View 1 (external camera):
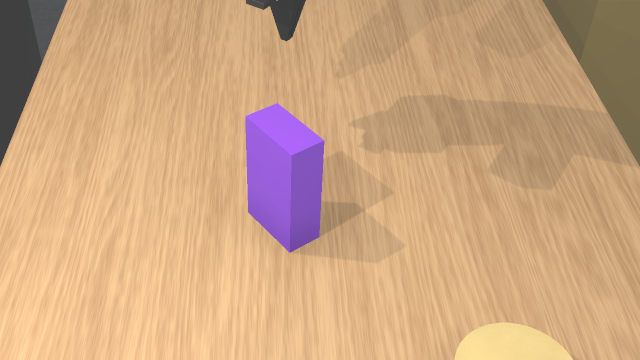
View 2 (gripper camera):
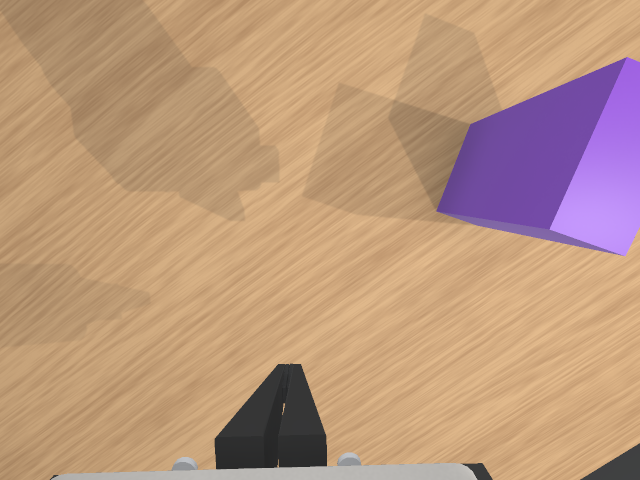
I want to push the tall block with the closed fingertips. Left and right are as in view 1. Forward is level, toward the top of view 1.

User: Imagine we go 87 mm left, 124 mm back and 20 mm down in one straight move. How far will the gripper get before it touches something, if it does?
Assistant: All the way
